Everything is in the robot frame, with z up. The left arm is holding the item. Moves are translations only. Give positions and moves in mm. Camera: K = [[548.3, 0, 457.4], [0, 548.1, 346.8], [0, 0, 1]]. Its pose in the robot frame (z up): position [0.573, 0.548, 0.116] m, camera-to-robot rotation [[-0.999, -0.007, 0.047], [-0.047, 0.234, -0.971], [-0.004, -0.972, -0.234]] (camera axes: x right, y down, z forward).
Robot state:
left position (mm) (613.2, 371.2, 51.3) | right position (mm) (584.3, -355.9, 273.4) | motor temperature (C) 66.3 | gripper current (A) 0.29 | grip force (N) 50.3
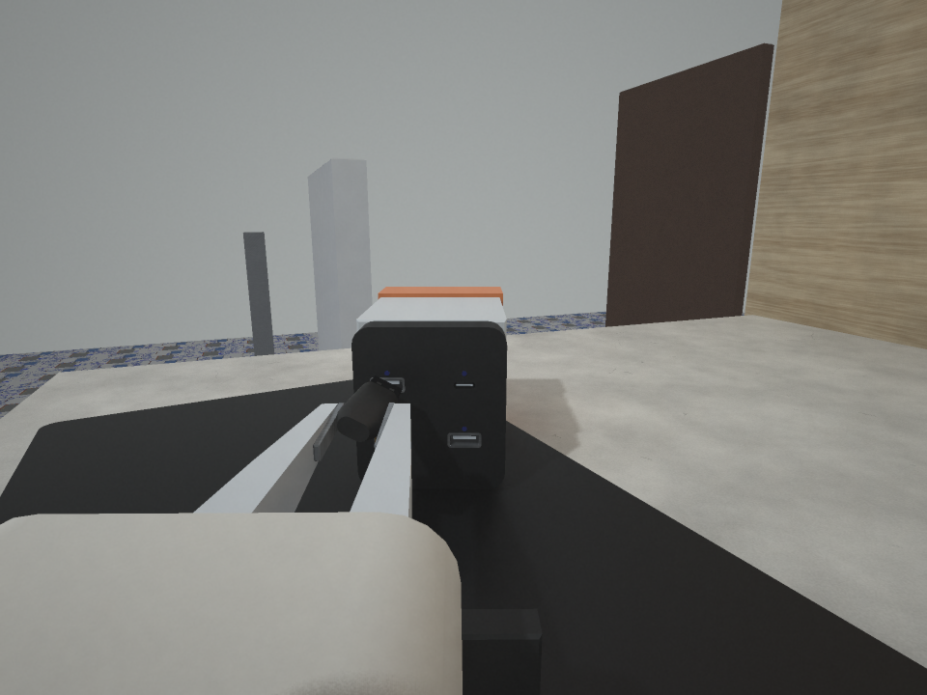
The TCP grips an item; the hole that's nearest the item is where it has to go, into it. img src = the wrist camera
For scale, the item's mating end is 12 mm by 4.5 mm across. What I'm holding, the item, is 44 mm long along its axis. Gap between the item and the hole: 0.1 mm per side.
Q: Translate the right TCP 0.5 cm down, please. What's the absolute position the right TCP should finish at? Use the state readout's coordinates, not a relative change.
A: (584.3, -355.9, 268.4)

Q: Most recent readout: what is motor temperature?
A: 66.3 C
